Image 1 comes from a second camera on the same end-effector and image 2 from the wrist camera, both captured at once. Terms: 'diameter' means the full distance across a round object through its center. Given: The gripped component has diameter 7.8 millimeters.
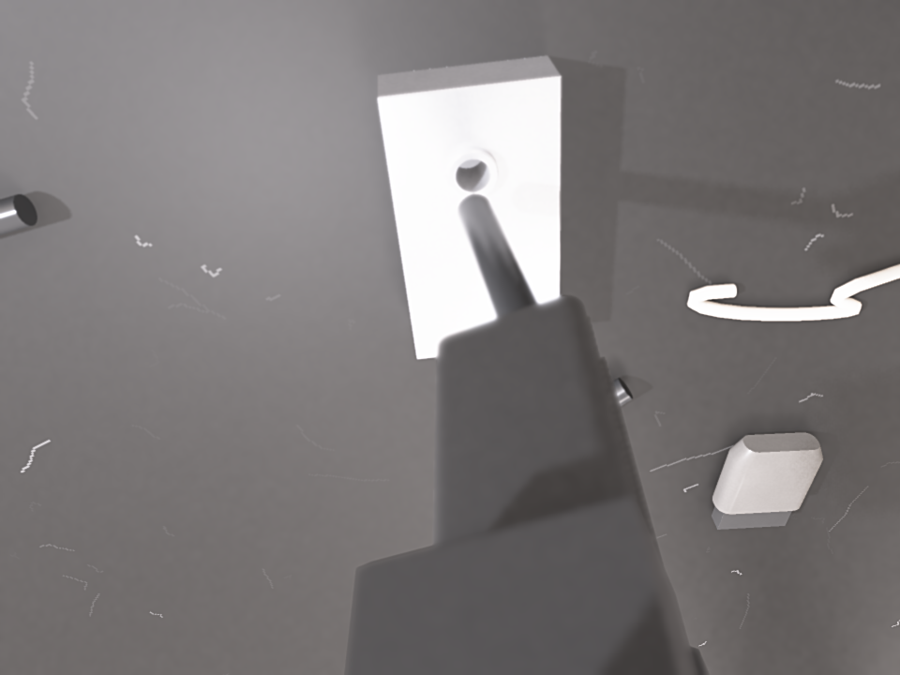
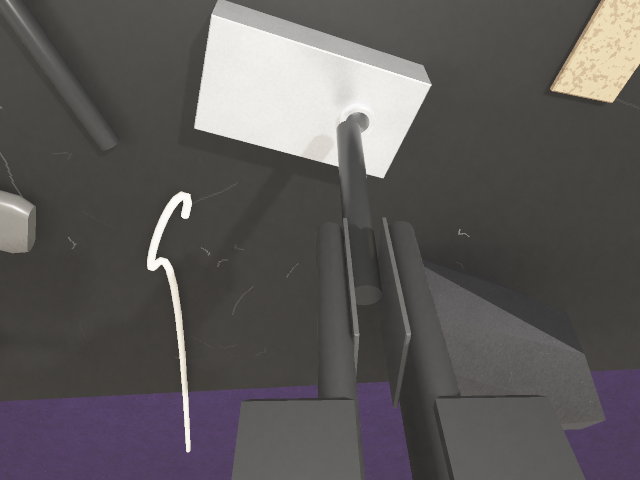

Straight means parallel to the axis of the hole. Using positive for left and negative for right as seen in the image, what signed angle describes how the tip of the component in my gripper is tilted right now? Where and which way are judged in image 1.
5°

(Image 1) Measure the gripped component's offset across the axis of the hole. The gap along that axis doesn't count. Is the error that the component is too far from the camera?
Yes

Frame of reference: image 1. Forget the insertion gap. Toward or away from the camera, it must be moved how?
Toward the camera

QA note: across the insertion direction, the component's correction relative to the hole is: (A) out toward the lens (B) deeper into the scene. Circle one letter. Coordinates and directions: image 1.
A

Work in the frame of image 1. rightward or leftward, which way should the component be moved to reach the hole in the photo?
rightward

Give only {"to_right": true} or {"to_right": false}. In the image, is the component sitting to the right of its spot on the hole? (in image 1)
{"to_right": false}

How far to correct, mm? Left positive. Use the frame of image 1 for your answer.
-1 mm
